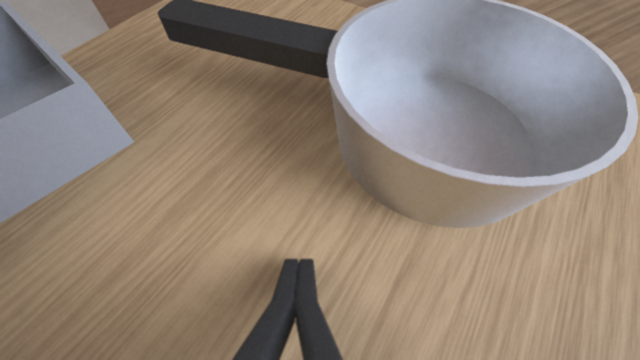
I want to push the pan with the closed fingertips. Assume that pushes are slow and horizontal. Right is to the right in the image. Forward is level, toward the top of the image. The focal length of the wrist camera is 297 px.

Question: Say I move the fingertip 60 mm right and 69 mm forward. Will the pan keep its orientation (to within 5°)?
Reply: Yes.
